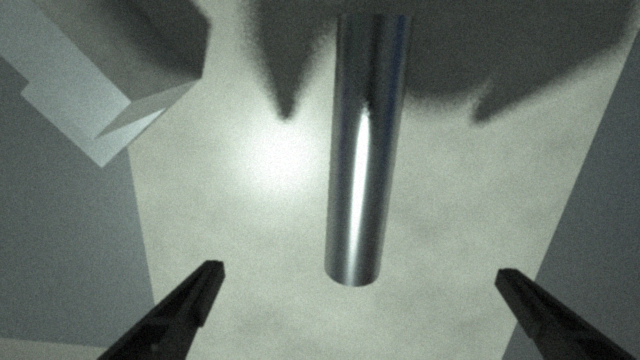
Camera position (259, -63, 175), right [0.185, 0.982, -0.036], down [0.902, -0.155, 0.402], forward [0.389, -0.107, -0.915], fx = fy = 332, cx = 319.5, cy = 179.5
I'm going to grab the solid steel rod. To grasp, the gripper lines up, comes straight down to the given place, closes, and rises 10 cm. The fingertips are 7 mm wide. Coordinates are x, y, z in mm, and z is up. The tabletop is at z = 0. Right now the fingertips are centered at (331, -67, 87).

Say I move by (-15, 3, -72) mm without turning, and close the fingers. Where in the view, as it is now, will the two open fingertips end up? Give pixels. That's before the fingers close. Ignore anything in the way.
(263, 154) and (438, 157)

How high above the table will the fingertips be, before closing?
15 mm

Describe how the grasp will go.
It's held firmly, and lifts cleanly.
